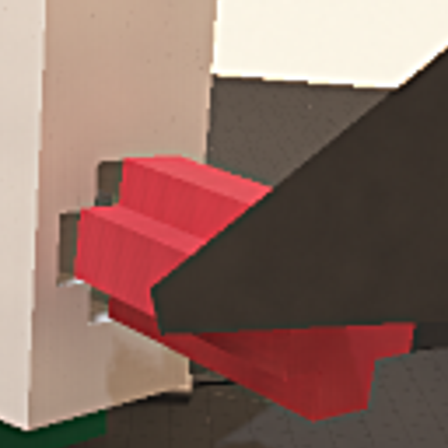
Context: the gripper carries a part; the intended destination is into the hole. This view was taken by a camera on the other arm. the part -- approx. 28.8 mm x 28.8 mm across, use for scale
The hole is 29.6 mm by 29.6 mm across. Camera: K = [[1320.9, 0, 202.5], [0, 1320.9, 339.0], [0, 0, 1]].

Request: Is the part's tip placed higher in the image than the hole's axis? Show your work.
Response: Leading end at (142, 236), hole at (118, 241)
Gap along the axis ≈ 5.9 mm
Pushed straight in, it lands at (119, 230)
Its miss has a component of 11.0 px up in the image
Scale that way ≈ 5.54 px/mm
Offset = 11.0 / 5.54 = 2.0 mm
Answer: Yes
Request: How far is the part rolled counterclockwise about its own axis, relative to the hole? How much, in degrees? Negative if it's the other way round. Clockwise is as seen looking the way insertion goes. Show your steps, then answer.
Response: Across its leading end, its midline runs from (134, 312) to (151, 156)
Matched to the hole, that would run from (134, 312) to (151, 156)
So it's rolled about 0°
Answer: 0
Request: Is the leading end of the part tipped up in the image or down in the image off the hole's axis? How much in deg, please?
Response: Up, 5°
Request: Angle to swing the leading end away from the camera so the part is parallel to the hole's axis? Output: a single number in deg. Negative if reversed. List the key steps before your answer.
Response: If it were straight, the part would be seen about 48° from end-on
It's seen about 43° from end-on
Its rear end leans 48 - 43 = 5° closer to the camera, so its leading end points farther from the camera
Answer: -5
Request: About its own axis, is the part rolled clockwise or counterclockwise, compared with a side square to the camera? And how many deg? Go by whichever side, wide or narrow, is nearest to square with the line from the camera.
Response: Counterclockwise, 22°
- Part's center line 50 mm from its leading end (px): (348, 324)
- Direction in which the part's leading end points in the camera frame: [-0.66, -0.32, 0.68]
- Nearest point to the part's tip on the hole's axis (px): (142, 247)
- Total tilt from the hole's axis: 8°
